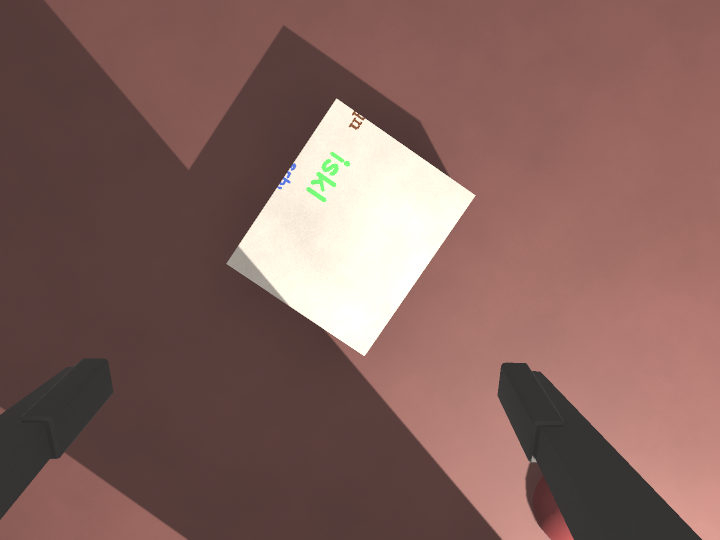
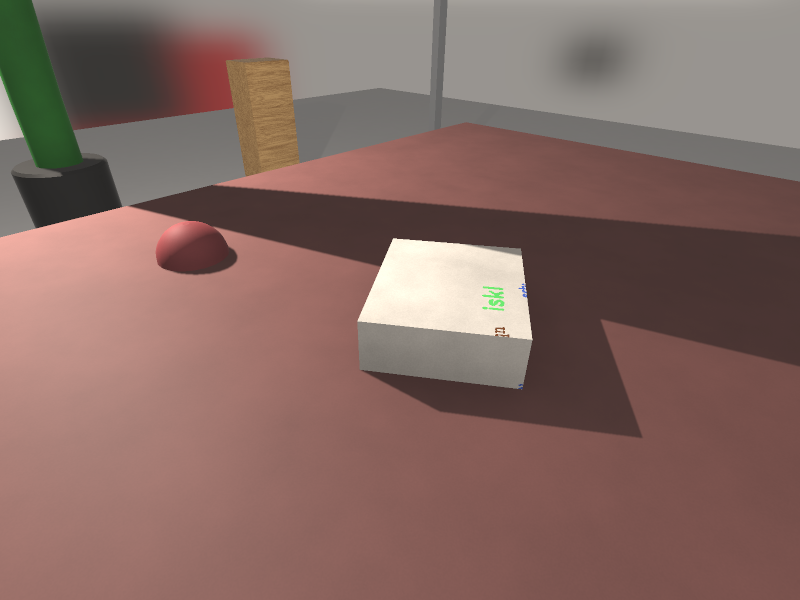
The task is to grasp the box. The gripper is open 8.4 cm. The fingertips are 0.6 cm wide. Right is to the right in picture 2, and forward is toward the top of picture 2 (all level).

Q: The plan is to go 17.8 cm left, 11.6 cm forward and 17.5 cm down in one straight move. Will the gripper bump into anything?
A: No
